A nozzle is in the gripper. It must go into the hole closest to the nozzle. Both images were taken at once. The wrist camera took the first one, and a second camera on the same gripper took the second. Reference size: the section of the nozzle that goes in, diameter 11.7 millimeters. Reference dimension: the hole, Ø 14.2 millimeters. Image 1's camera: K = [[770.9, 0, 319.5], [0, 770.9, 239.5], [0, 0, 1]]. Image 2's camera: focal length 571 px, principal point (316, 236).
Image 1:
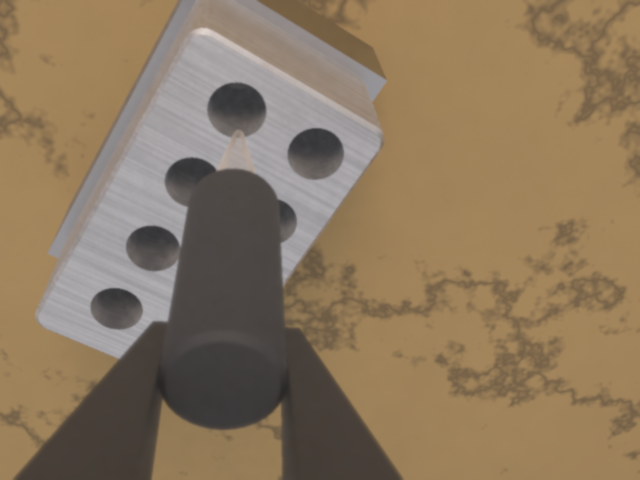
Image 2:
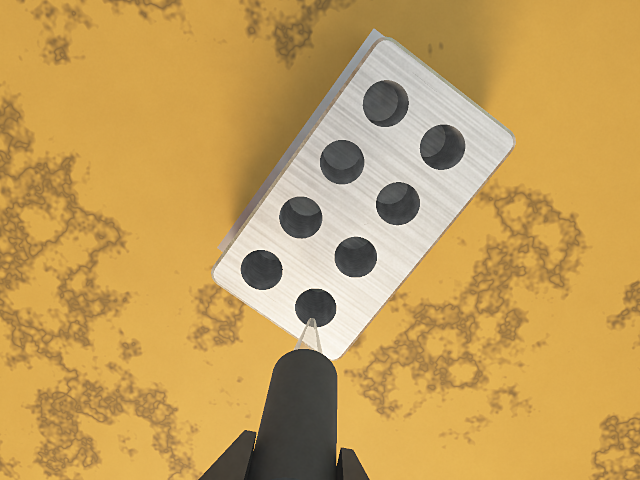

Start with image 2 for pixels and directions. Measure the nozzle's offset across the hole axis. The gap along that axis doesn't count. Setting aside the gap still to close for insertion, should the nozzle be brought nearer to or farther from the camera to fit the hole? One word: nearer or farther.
farther

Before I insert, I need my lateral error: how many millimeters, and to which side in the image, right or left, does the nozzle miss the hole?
0.7 mm, left

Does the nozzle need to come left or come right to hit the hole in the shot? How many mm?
Right, 0.7 mm
